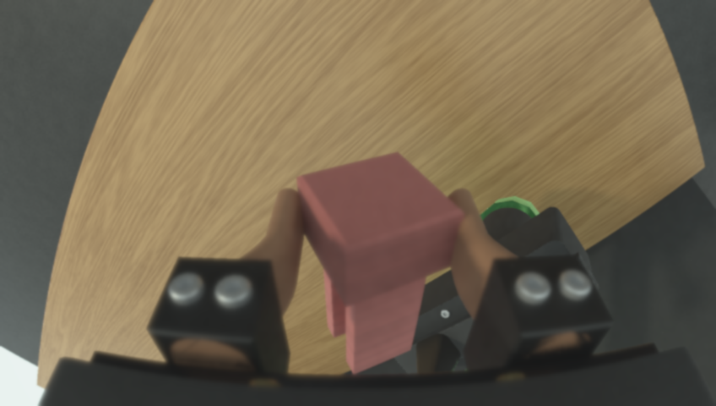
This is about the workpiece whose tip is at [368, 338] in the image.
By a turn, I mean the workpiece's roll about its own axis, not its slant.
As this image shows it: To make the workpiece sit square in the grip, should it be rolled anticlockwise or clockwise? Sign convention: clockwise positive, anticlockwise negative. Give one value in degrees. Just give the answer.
+25.6
